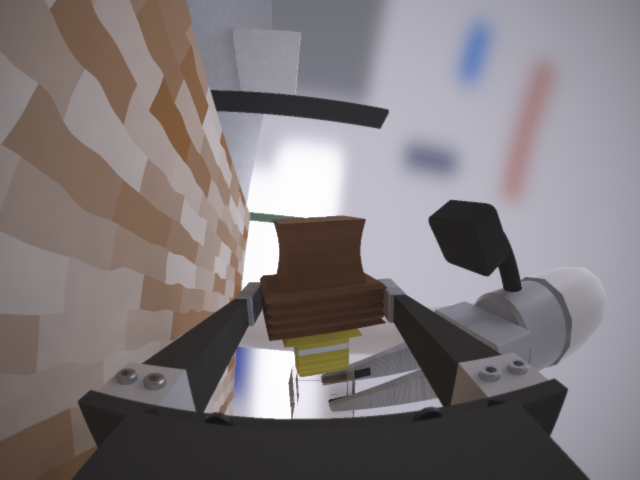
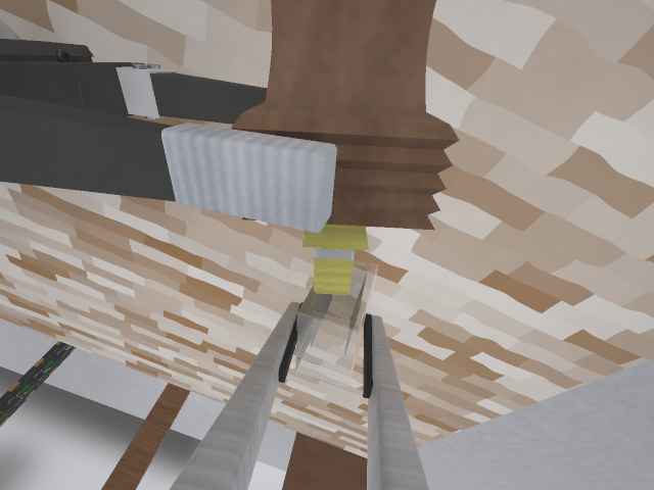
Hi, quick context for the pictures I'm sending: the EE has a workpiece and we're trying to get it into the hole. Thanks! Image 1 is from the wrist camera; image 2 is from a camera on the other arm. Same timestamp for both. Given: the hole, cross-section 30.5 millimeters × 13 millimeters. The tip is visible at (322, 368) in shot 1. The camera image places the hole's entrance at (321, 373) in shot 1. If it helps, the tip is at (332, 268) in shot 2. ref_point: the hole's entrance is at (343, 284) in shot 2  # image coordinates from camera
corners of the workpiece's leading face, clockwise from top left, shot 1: (296, 367), (342, 359), (348, 368), (300, 377)
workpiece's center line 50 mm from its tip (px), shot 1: (318, 285)
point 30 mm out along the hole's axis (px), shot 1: (320, 328)
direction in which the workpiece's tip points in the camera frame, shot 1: [0.04, 0.99, 0.14]
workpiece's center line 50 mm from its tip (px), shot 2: (342, 117)
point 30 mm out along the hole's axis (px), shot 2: (352, 211)
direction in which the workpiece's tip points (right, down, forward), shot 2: [-0.05, 0.85, 0.52]
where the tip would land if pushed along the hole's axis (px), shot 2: (330, 282)
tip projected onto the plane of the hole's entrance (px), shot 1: (322, 377)

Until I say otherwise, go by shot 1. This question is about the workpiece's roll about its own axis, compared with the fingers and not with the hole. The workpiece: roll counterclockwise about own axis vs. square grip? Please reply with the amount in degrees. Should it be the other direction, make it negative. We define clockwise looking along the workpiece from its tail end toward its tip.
14

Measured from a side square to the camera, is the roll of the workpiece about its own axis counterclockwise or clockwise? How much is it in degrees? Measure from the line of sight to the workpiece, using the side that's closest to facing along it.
counterclockwise, 14°

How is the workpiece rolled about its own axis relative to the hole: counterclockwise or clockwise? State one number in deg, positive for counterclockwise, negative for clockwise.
16

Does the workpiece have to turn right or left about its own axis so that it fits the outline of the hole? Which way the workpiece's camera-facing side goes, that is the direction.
left

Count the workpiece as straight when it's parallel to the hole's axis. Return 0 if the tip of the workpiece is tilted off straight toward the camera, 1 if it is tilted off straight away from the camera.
1

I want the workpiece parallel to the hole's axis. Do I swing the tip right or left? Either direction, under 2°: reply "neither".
neither

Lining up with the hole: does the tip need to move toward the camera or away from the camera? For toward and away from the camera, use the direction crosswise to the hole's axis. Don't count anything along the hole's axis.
away

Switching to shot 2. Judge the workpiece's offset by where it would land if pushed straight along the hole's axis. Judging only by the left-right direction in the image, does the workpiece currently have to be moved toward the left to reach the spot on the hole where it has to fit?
No

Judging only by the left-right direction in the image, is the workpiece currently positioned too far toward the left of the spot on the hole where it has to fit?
Yes
